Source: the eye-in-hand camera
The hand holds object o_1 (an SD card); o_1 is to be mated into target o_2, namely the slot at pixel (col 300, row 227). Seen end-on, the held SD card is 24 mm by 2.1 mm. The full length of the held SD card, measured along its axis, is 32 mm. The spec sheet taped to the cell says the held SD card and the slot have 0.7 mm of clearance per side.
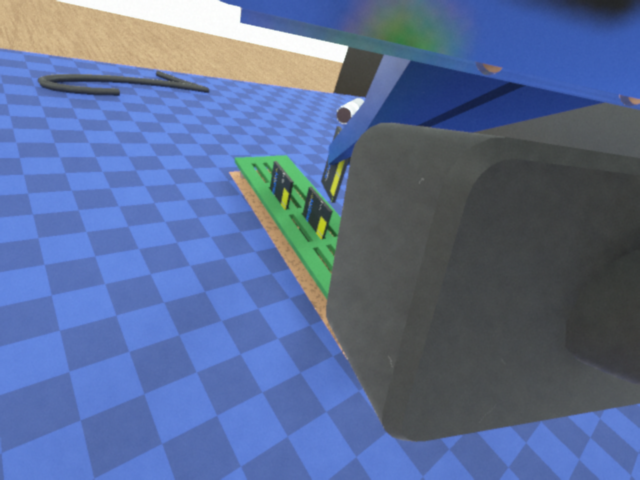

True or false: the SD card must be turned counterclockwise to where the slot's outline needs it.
True
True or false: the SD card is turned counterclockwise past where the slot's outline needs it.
False
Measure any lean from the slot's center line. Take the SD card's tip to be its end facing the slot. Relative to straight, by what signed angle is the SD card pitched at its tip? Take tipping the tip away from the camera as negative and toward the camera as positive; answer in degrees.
+6°
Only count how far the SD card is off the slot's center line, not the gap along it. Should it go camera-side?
Yes.
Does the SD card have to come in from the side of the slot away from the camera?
Yes
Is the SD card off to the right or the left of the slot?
It's off to the right.
